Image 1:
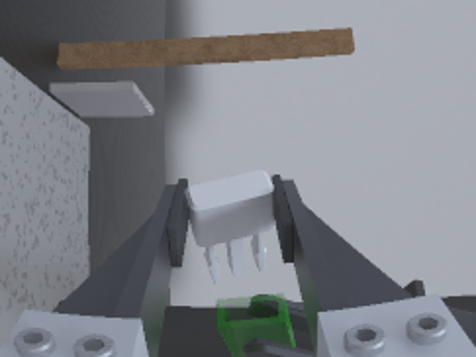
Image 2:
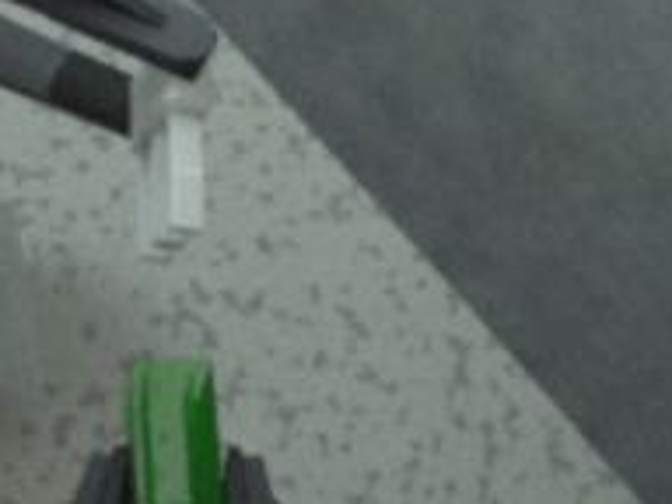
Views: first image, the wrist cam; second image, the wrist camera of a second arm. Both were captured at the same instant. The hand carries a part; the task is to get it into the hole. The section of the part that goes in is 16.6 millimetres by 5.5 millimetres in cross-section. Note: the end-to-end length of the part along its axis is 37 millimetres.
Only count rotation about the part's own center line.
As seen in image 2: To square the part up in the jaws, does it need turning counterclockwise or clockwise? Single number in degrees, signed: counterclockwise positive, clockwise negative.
15

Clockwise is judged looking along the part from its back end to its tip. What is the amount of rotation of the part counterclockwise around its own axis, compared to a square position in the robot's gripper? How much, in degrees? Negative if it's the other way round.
15
